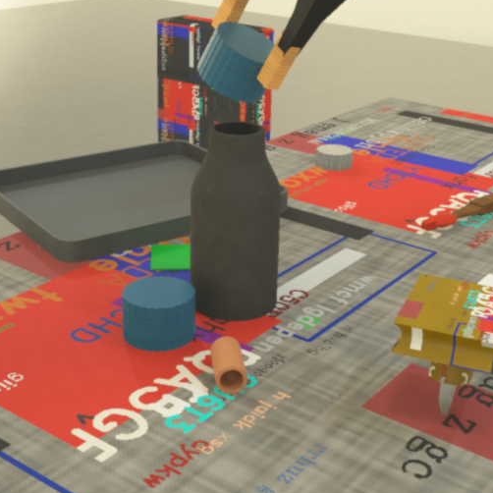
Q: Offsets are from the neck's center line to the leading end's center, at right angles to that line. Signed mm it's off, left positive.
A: 4.3 mm

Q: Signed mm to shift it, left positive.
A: -4.3 mm

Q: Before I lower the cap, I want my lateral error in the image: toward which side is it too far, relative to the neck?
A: The left.

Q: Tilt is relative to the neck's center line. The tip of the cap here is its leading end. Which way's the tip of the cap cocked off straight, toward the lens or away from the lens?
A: Away

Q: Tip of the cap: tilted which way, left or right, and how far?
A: 24° to the left

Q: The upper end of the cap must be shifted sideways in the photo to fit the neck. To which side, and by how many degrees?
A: Left, 24°

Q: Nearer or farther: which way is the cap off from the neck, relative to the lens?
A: Farther

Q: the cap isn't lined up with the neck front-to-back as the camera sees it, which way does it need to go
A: forward, toward the camera
